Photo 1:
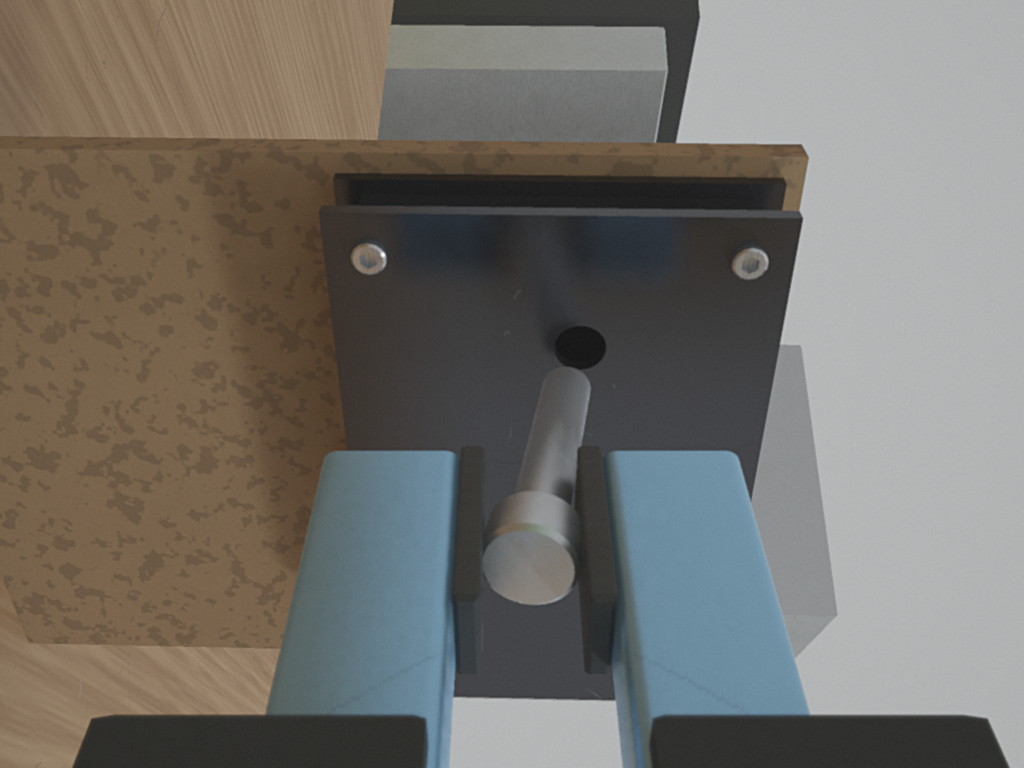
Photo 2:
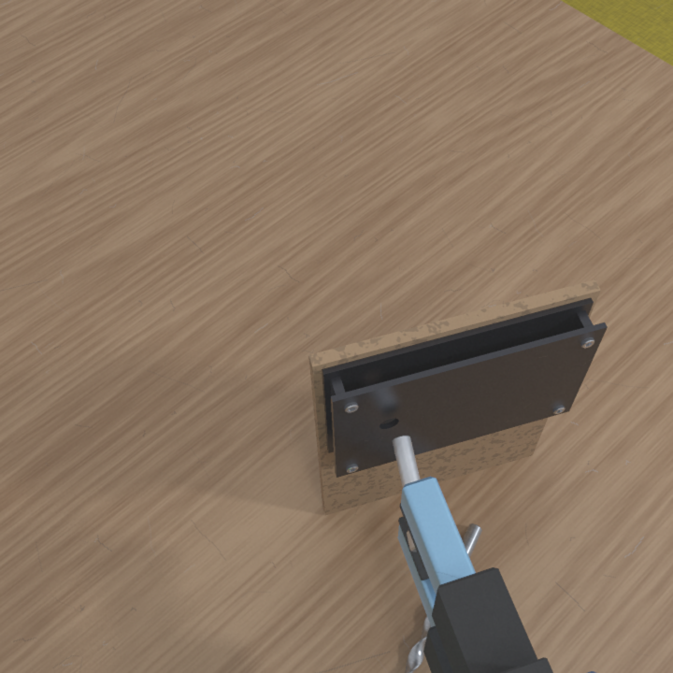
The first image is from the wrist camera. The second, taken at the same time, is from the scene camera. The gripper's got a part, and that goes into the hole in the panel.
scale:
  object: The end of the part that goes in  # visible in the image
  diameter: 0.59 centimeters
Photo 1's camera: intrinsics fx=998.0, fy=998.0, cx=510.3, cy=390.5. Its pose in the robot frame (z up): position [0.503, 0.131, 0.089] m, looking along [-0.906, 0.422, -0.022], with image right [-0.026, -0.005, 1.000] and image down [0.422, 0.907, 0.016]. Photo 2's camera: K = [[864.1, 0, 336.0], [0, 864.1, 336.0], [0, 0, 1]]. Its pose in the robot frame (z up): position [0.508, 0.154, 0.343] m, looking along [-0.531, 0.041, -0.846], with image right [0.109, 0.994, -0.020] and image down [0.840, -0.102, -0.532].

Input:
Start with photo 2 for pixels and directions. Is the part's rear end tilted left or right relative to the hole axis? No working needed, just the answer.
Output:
left
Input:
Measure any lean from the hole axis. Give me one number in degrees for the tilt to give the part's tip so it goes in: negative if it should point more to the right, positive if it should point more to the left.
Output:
+7°
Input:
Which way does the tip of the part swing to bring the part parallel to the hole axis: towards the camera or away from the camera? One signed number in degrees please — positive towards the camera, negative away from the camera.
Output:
-6
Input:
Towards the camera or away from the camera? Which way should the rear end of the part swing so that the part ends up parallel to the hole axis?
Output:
towards
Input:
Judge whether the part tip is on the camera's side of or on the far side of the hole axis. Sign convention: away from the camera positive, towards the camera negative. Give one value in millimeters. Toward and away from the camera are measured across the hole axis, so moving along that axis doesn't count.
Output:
+2.1
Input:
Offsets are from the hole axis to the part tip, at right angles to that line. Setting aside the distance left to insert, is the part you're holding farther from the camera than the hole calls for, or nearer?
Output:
Farther
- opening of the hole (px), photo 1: [580, 348]
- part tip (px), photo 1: [566, 387]
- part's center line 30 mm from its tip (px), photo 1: [534, 536]
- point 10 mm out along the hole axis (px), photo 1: [582, 394]
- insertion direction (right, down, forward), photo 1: [0.03, -0.58, 0.82]
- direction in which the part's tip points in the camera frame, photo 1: [0.15, -0.48, 0.86]
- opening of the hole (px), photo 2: [389, 423]
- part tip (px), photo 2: [401, 439]
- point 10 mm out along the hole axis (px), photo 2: [399, 451]
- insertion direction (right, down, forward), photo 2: [-0.28, -0.81, 0.52]
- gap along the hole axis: 5.5 mm
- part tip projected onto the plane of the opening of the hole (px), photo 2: [395, 424]
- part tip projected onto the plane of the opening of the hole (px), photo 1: [565, 362]
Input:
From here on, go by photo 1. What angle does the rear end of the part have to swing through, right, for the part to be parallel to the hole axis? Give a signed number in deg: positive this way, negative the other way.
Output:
+7
